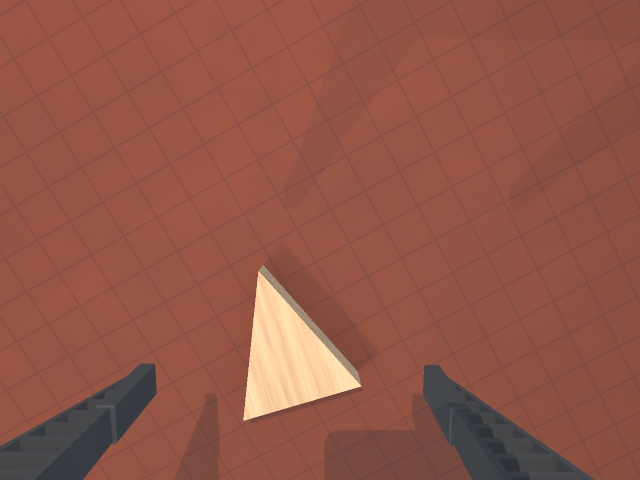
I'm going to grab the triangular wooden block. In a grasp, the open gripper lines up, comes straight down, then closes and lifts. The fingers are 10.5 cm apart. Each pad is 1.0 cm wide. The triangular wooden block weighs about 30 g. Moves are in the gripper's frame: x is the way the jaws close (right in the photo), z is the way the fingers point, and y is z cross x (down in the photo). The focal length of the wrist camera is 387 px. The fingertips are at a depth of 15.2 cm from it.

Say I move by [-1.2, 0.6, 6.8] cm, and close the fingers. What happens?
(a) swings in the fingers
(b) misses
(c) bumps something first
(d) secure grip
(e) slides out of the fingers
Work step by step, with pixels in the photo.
Open fingertips: [184, 332] and [369, 333]
Their height above the table: 1.2 cm
Way in: clear.
The fingers overlap it by 0.5 cm from their tips.
Width at the pads: 3.9 cm
Once gripped, the pads press on it about 25° from head-on.
Weight: about 30 g
Center of mass: [289, 354], 1.4 cm horizontally from the middle of where it's gripped
The pads can hold that.
Answer: d
